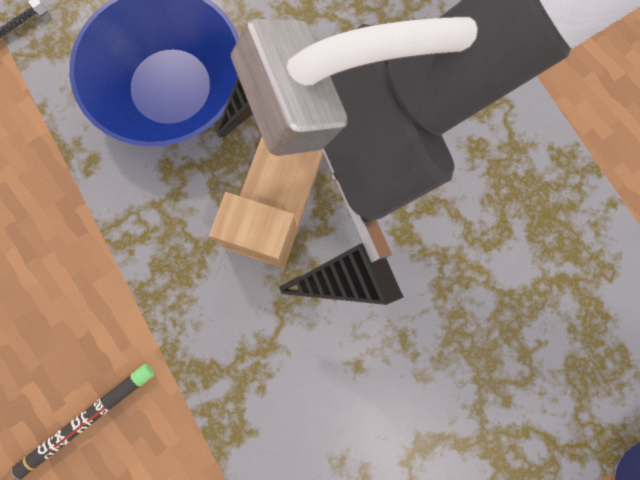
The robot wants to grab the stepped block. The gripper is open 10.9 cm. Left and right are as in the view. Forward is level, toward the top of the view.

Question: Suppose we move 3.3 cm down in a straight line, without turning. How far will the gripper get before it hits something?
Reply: All the way
